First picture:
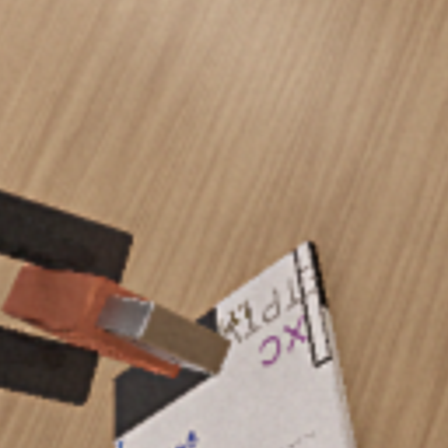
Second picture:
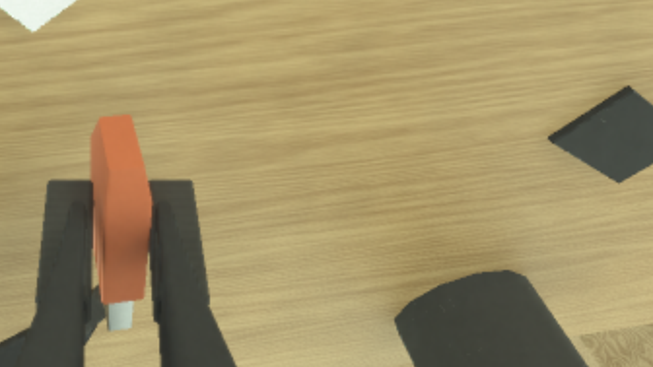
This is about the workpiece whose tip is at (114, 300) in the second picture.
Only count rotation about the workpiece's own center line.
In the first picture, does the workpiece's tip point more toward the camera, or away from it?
Toward
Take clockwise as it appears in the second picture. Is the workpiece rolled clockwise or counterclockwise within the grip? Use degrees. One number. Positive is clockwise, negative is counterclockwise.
-8.7
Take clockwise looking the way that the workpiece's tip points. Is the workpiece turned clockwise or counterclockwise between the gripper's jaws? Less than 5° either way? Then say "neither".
Counterclockwise
